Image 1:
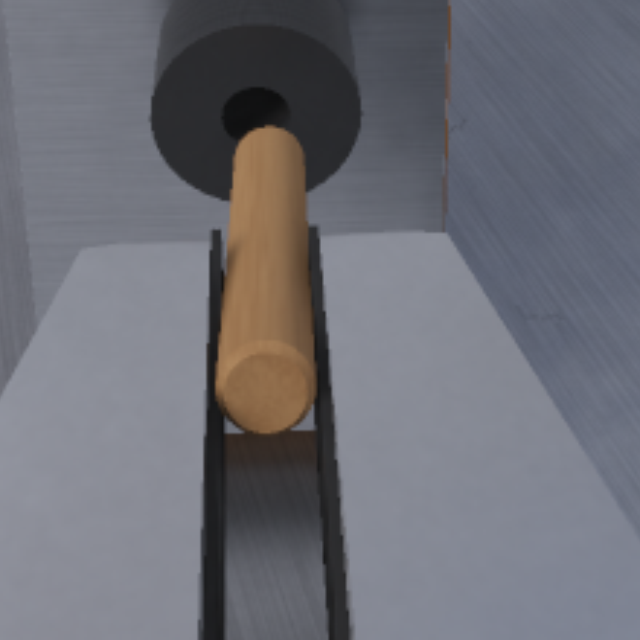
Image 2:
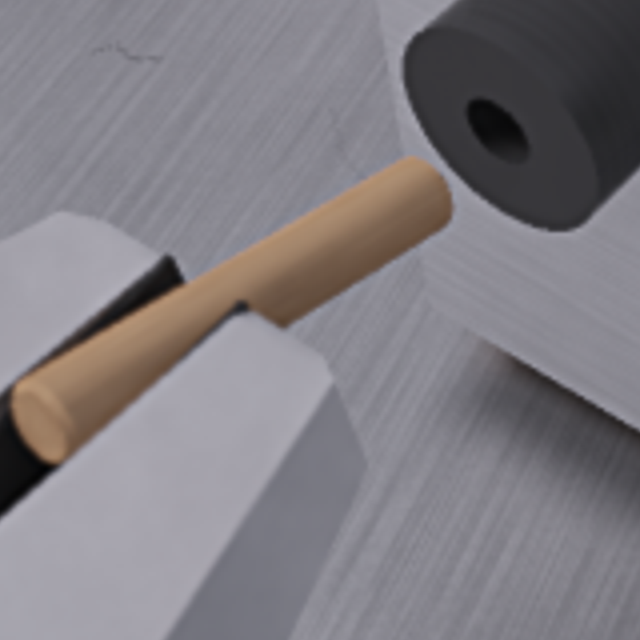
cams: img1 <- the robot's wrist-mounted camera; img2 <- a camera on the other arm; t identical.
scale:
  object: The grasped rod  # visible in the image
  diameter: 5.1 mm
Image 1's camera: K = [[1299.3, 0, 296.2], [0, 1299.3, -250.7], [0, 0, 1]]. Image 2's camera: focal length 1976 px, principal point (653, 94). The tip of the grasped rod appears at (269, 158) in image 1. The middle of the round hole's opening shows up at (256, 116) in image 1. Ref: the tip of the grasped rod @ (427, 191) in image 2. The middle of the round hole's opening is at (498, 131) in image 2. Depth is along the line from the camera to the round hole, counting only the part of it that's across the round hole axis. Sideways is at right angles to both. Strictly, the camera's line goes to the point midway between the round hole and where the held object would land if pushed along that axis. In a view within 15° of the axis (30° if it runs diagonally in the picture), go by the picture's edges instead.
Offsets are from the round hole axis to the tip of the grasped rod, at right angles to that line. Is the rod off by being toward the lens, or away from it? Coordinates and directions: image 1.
Toward the lens, 1.8 mm.
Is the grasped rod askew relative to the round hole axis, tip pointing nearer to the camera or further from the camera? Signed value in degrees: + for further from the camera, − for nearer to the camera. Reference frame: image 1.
14
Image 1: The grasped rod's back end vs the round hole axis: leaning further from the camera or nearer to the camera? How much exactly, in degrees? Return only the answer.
Nearer, 14°
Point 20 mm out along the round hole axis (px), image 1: (258, 299)
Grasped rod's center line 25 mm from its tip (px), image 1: (266, 340)
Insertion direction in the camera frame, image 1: [-0.04, -0.33, 0.94]
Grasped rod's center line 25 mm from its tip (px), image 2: (113, 381)
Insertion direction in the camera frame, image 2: [0.60, -0.58, 0.56]
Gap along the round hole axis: 7.8 mm
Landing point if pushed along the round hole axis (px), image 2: (506, 118)
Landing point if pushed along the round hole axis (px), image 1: (267, 96)
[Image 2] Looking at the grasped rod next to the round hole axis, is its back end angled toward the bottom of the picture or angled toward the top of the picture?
Up
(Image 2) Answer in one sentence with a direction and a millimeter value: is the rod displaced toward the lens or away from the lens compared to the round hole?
It is displaced 2.1 mm toward the lens.
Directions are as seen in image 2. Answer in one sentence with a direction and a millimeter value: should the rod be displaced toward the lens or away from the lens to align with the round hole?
It should be displaced 2.1 mm away from the lens.
